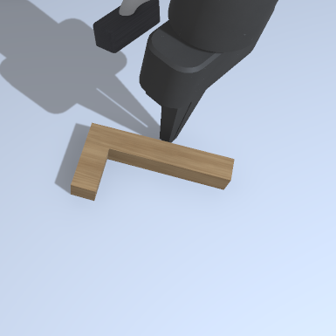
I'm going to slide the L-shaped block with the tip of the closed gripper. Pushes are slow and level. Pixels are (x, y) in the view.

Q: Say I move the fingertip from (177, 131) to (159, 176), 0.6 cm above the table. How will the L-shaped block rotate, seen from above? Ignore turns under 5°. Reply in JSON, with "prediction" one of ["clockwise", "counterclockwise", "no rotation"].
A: {"prediction": "clockwise"}
